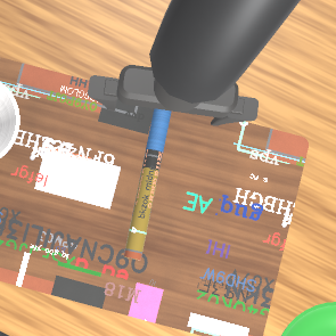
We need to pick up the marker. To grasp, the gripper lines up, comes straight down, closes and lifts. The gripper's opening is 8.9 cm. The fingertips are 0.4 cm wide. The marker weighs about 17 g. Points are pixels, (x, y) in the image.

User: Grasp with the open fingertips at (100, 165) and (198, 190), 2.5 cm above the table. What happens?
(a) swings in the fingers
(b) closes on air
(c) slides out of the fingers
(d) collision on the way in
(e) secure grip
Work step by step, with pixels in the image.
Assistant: Way in: clear.
Between the pads: nothing. They close 0.9 cm short of it.
Answer: b
